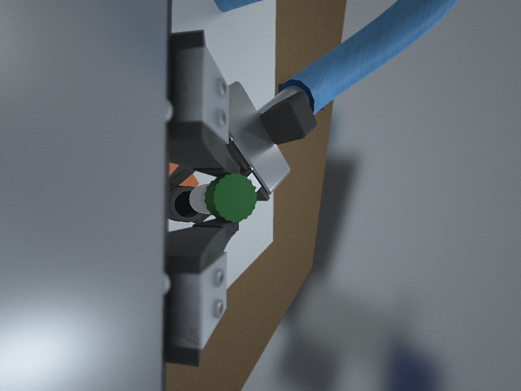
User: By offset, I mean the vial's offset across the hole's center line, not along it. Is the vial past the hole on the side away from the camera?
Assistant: Yes
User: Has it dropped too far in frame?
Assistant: No
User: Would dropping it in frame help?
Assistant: Yes
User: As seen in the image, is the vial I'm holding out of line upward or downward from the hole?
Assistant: upward
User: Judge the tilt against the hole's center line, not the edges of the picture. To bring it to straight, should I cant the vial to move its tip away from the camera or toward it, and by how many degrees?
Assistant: Tip toward the camera, 2°
